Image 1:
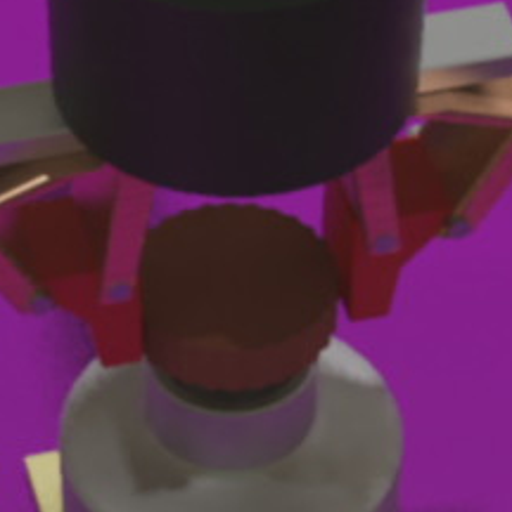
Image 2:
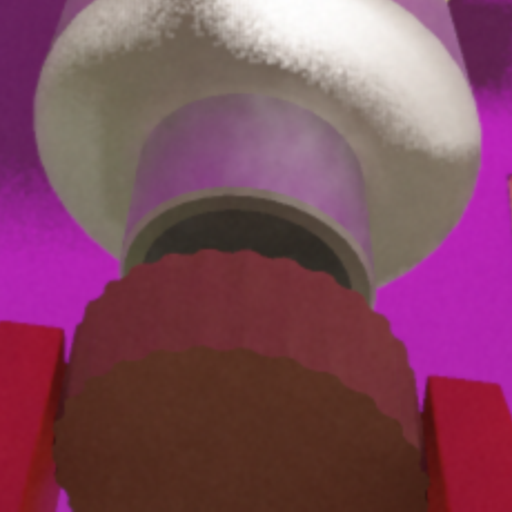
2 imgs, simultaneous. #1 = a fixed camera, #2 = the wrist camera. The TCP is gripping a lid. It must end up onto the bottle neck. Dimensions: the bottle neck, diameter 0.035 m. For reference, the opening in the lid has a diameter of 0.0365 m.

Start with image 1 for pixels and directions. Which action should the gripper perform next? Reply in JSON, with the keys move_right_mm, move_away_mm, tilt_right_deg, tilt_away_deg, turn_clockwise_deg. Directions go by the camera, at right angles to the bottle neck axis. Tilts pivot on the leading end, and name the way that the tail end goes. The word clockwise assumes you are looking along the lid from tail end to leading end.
{"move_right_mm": 0.1, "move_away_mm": 0.4, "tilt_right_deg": 0, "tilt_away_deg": 0, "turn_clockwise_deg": 0}
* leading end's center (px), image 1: x=231, y=314
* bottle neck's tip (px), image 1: x=231, y=351
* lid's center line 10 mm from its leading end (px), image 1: x=231, y=278
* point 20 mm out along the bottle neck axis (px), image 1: x=232, y=281
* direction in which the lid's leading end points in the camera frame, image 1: [0.01, 0.64, 0.76]
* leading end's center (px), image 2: x=239, y=376
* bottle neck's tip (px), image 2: x=245, y=289
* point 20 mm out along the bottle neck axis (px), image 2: x=238, y=457
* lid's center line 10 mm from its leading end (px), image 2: x=235, y=469
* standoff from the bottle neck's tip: 11.1 mm
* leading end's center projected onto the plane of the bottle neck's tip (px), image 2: x=243, y=291
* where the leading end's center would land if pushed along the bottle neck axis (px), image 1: x=230, y=352
